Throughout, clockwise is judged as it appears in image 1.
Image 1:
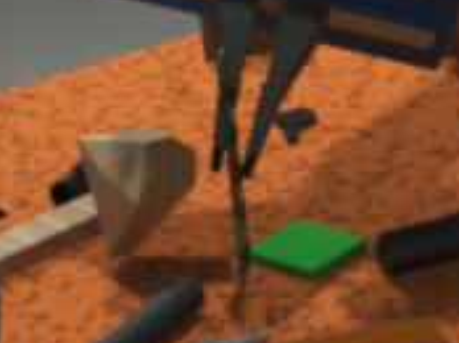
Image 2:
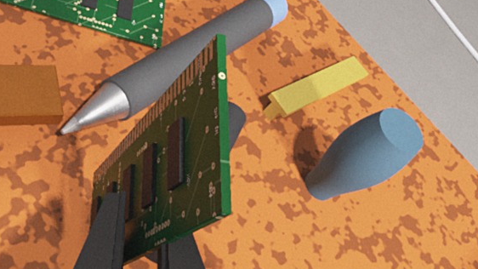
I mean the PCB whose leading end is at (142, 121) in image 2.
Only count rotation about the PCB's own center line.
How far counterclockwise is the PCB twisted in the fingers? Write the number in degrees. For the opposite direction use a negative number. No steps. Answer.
18.7
